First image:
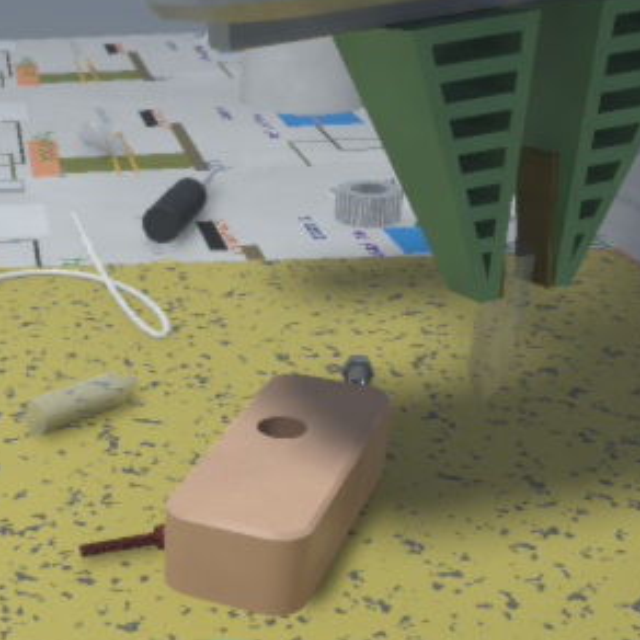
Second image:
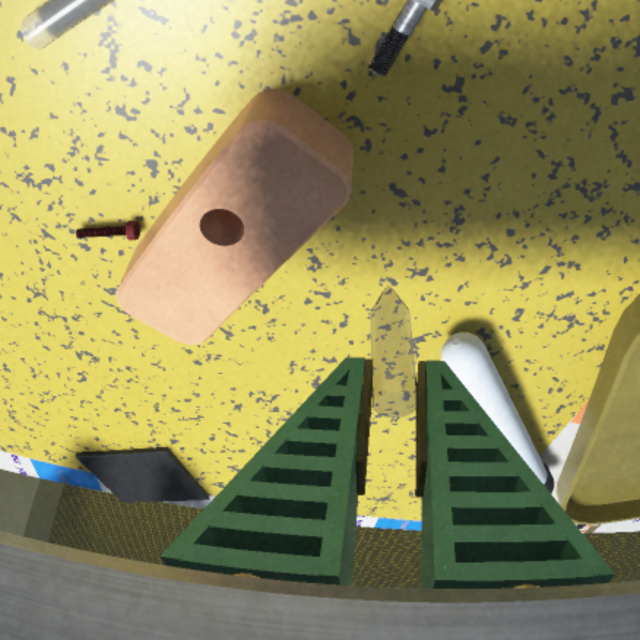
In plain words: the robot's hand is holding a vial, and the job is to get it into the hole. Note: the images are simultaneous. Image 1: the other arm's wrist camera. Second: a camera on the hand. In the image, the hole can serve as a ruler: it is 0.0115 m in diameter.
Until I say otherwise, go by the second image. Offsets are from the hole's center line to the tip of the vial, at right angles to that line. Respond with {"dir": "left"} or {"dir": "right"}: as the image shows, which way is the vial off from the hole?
{"dir": "right"}
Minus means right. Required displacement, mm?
43.2 mm
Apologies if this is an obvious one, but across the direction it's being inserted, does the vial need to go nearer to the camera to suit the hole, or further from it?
nearer
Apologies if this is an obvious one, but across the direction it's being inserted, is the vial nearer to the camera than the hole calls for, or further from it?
further
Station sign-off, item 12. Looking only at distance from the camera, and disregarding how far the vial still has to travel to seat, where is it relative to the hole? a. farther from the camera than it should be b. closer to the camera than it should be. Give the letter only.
a
